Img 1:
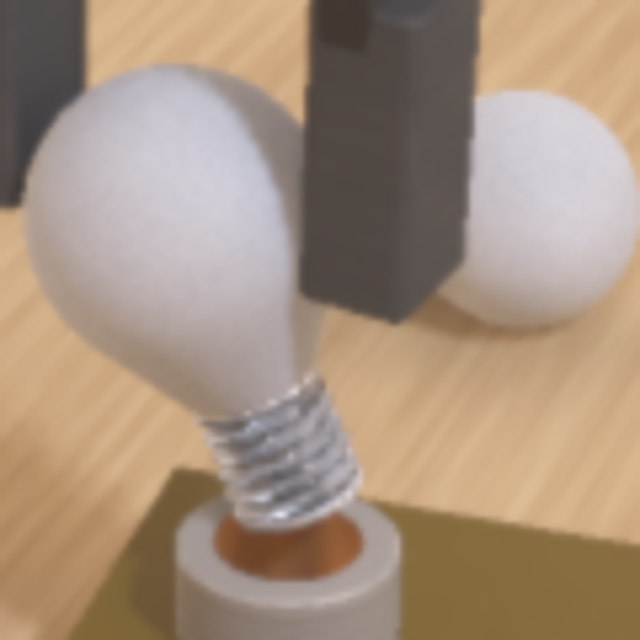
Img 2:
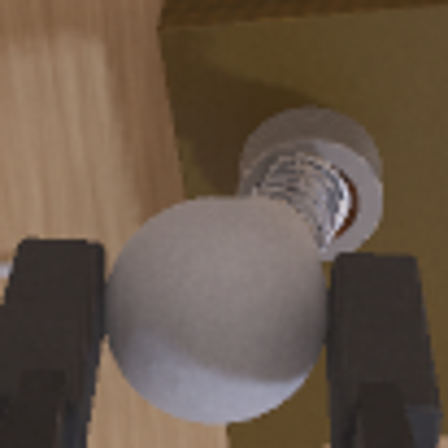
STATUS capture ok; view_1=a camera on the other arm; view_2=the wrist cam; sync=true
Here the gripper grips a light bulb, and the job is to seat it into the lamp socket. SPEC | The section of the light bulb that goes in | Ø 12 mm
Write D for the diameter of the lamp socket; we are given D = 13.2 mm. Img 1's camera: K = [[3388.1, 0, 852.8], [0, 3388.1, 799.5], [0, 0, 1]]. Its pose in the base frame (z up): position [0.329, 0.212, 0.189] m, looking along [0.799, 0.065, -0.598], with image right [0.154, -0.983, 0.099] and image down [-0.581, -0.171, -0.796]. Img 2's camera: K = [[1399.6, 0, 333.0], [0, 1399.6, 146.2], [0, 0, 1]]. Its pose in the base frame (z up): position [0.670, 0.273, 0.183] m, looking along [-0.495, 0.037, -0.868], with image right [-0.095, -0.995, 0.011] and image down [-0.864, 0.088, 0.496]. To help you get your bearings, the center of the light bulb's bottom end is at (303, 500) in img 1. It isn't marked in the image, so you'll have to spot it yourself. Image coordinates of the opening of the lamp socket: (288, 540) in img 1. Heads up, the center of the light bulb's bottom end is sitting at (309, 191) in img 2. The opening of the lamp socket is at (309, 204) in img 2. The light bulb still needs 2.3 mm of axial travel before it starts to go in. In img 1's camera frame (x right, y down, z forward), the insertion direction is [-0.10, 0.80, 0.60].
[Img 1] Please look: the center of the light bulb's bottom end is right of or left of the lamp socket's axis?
Right

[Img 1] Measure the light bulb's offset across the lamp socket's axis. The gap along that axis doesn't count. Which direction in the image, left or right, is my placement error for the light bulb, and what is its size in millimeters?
Right, 1.3 mm

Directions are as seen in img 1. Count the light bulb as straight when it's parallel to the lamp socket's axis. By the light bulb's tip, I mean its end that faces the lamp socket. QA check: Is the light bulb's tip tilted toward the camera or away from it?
The tip is tilted 8° toward the camera.

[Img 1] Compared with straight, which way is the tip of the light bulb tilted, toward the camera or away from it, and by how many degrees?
Toward the camera, 8°

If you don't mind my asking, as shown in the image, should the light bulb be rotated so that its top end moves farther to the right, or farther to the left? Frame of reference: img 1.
Its top end should move 22° farther to the right.

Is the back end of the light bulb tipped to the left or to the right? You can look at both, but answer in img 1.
left

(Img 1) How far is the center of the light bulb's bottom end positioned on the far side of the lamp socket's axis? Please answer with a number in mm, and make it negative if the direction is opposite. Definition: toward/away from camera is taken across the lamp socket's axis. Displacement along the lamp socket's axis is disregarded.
3.1
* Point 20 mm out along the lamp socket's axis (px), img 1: (288, 340)
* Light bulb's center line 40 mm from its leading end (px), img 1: (121, 81)
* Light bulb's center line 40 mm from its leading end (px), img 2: (164, 376)
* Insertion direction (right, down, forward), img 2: [-0.01, -0.50, 0.87]
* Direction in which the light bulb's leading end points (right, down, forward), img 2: [0.38, -0.47, 0.79]
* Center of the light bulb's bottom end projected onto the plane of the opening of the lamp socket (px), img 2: (310, 182)
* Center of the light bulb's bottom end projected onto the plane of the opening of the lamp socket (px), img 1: (303, 521)
